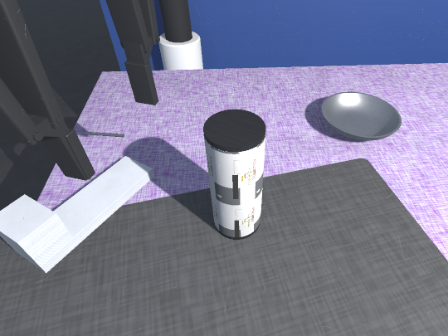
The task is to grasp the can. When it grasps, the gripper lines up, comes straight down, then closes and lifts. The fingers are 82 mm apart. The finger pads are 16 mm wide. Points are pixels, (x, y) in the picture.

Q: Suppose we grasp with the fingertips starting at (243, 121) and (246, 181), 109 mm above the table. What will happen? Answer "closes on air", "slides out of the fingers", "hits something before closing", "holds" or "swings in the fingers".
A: holds
